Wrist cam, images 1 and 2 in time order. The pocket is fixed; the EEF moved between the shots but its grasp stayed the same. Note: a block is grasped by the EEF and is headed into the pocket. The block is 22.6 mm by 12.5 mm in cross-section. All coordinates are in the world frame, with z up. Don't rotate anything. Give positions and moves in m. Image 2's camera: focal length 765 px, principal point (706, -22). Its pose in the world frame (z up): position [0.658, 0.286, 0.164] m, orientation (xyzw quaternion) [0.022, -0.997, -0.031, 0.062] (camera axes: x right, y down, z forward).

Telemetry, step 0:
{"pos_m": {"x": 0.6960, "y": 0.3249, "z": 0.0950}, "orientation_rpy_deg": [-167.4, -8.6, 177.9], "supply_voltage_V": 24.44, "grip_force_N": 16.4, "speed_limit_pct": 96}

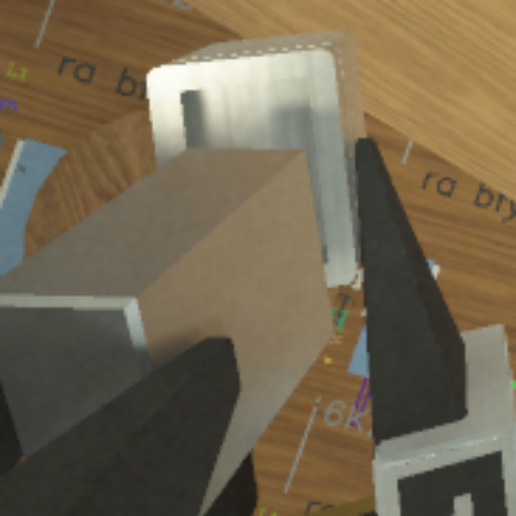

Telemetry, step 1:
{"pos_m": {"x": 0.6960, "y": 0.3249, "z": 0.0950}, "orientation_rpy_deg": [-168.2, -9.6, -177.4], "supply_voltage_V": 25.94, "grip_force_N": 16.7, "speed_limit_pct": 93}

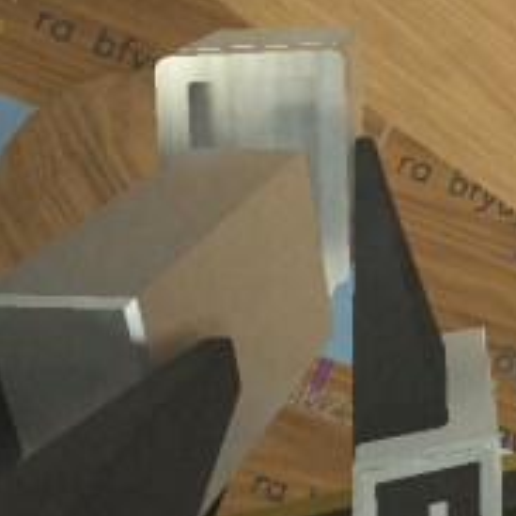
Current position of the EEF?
{"x": 0.6960, "y": 0.3249, "z": 0.0950}

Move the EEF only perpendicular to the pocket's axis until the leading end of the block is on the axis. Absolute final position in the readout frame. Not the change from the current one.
{"x": 0.6990, "y": 0.3210, "z": 0.0957}

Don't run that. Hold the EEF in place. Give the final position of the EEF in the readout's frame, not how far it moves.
{"x": 0.6960, "y": 0.3249, "z": 0.0950}
